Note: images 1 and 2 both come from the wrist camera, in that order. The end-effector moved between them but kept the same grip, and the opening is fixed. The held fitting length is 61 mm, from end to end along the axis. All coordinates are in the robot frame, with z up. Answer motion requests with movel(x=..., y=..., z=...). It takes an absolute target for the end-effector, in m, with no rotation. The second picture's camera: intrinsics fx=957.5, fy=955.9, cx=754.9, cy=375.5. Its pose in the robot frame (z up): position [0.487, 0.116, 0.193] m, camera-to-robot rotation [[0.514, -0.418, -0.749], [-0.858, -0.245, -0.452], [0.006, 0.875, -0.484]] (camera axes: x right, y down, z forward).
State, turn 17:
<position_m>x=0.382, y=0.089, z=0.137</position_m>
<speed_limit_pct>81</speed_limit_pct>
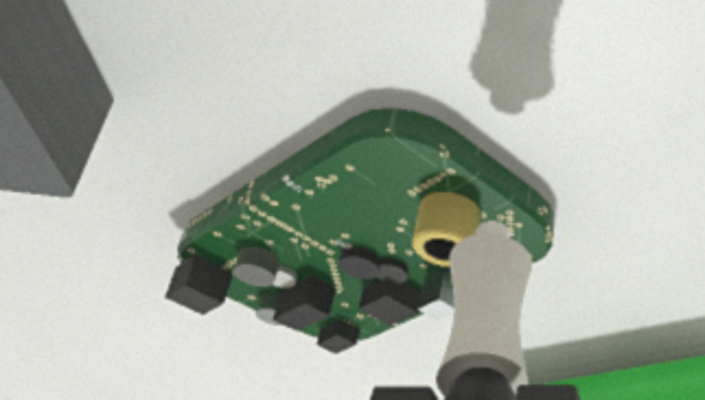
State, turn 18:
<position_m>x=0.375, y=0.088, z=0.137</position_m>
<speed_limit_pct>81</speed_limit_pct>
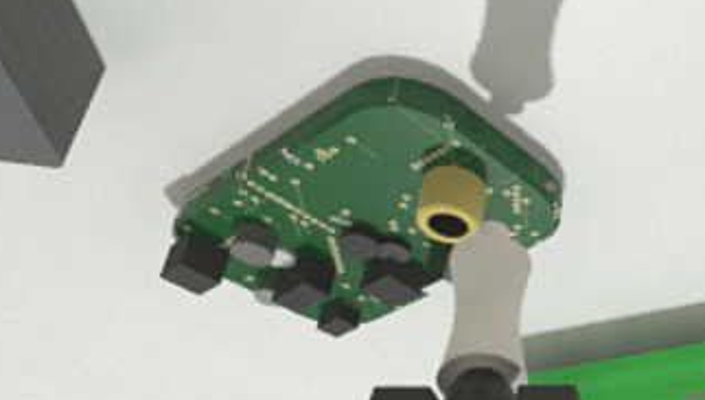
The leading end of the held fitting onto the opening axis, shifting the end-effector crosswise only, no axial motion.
movel(x=0.370, y=0.094, z=0.137)

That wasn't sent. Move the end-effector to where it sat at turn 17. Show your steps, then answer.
Now at x=0.375, y=0.088, z=0.137
Move by x=0.007, y=0.001, z=0.000
x: 0.375 + 0.007 = 0.382
y: 0.088 + 0.001 = 0.089
z: 0.137 + 0.000 = 0.137
So: movel(x=0.382, y=0.089, z=0.137)
